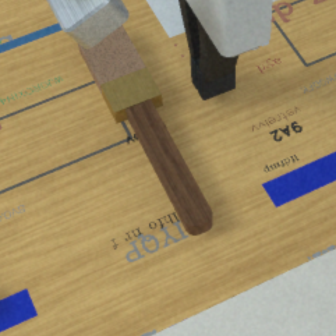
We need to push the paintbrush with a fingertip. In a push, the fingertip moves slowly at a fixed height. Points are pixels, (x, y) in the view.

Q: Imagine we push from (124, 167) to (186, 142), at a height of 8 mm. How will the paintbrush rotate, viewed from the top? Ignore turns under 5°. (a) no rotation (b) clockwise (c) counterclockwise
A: c
